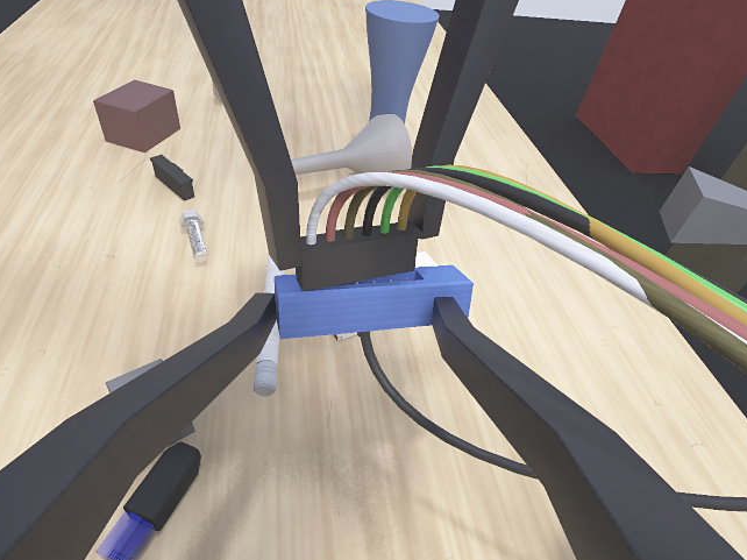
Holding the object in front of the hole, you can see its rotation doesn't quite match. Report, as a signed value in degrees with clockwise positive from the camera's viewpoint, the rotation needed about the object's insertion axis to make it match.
+7 degrees
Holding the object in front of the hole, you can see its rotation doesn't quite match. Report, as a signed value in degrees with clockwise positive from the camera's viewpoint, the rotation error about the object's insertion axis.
-7 degrees
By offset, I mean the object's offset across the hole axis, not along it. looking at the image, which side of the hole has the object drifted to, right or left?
left
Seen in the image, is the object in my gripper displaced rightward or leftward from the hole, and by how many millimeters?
Leftward, 3.1 mm
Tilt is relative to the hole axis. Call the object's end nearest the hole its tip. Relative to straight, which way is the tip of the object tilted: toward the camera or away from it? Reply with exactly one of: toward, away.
away
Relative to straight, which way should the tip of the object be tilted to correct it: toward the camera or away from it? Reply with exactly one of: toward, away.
toward
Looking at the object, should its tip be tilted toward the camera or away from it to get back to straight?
toward
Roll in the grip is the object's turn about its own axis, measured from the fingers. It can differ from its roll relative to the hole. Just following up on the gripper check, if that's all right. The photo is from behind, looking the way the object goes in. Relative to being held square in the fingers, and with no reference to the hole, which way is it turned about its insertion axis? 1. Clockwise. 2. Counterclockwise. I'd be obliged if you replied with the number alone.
1
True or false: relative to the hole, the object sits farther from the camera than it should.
False
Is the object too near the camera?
Yes
